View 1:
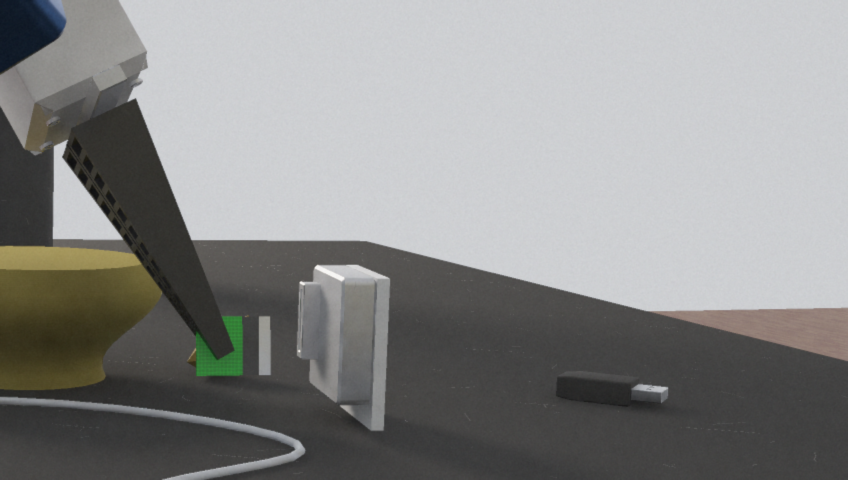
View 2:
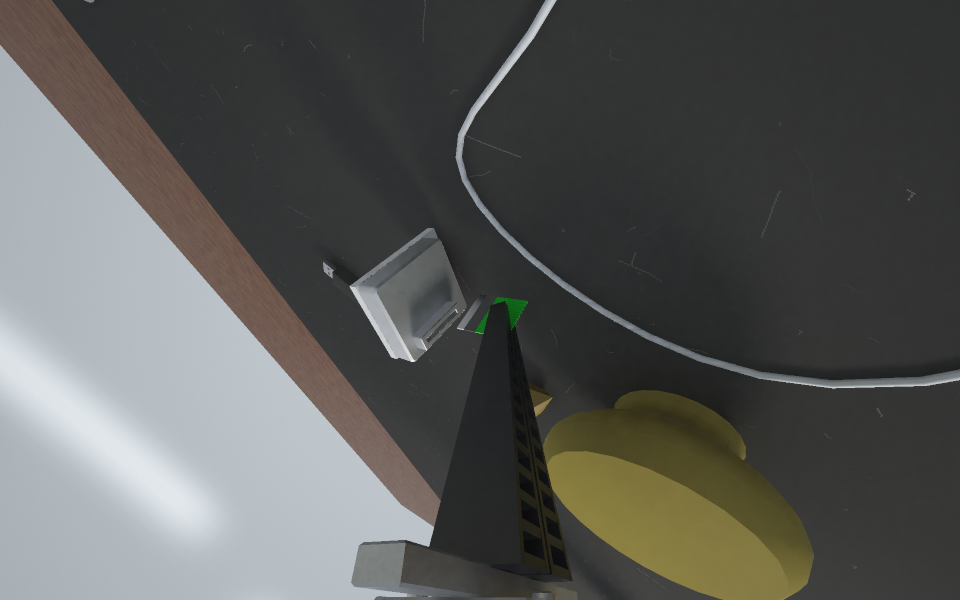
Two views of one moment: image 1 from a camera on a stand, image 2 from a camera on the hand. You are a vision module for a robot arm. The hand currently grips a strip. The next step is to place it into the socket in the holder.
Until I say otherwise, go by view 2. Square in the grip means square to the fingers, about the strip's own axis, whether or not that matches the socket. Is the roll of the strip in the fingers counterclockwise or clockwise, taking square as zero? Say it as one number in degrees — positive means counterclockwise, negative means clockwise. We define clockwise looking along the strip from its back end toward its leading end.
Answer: -6
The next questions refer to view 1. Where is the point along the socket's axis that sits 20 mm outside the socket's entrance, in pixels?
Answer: [245, 320]
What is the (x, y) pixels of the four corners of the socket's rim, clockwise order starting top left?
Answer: [300, 289], [302, 290], [299, 351], [298, 350]
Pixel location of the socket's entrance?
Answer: [300, 320]
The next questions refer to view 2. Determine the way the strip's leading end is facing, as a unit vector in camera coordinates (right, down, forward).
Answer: [-0.78, -0.11, 0.61]
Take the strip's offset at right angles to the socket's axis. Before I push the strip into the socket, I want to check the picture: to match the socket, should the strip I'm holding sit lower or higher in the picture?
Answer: lower
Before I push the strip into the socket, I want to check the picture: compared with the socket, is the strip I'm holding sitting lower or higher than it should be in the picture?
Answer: higher
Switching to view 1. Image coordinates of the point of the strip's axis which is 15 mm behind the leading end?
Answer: [228, 345]
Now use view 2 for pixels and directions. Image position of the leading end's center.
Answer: [469, 311]
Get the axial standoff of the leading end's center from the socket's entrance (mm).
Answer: 12
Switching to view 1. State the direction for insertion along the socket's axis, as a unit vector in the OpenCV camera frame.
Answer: [0.95, 0.02, 0.31]
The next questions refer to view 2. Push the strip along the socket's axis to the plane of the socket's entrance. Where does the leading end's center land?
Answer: [450, 307]
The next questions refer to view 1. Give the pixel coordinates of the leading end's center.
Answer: [270, 345]
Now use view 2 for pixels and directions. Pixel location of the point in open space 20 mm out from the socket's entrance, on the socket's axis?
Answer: [475, 332]
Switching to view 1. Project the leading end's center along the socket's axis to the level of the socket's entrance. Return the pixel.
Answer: [302, 345]
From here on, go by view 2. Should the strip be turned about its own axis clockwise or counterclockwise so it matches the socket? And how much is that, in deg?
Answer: 10° clockwise
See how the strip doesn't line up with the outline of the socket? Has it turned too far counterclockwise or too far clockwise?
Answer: counterclockwise
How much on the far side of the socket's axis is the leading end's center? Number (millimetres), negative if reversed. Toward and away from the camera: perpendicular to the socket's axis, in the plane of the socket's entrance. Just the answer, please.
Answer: 3
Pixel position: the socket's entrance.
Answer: [442, 325]
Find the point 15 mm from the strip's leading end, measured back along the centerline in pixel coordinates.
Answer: [495, 315]
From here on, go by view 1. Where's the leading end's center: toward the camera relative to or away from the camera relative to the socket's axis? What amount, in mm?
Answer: 3 mm toward
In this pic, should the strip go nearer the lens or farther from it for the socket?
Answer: Farther
